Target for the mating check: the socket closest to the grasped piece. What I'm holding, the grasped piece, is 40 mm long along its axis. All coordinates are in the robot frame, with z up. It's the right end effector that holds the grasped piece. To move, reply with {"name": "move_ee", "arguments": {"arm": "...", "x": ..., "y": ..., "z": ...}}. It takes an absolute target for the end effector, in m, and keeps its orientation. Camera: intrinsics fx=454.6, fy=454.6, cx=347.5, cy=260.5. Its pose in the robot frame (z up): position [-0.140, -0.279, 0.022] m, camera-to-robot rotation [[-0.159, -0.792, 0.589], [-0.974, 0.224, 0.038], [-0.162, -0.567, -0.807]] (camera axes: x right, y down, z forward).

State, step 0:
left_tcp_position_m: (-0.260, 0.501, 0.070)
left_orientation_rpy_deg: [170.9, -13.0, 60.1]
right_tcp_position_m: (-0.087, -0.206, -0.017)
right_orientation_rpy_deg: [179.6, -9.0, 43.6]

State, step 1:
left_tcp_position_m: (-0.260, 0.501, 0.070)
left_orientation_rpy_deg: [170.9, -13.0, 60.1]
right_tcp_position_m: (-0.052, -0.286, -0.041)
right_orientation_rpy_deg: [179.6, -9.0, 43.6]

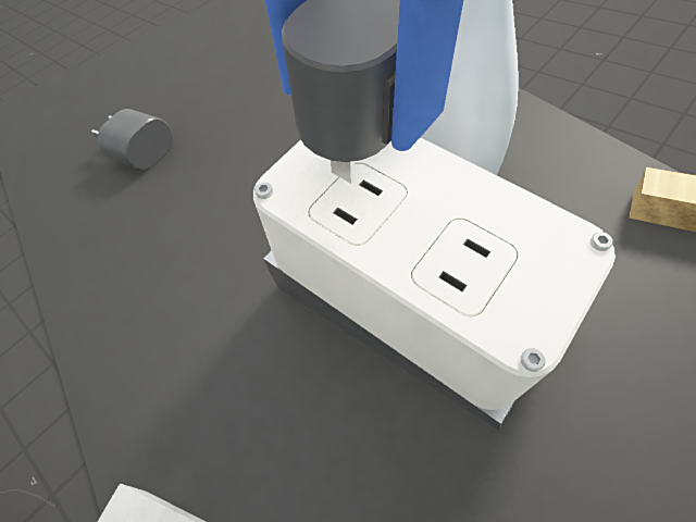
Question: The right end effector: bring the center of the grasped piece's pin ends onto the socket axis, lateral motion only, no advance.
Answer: {"name": "move_ee", "arguments": {"arm": "right", "x": -0.052, "y": -0.286, "z": -0.041}}

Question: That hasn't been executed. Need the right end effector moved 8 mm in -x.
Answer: {"name": "move_ee", "arguments": {"arm": "right", "x": -0.060, "y": -0.286, "z": -0.041}}
